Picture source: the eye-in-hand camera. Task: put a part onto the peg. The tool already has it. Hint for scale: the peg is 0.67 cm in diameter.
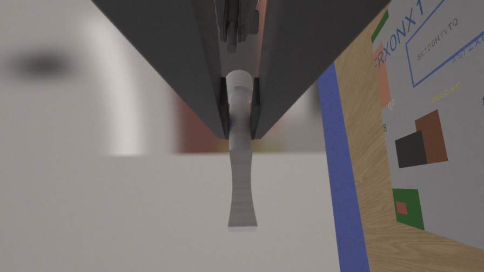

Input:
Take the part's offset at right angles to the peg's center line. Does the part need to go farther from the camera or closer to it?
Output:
Closer to the camera, by 2 mm.

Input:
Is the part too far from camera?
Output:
Yes

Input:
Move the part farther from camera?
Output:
No

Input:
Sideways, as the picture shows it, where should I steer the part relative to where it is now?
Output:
Further left
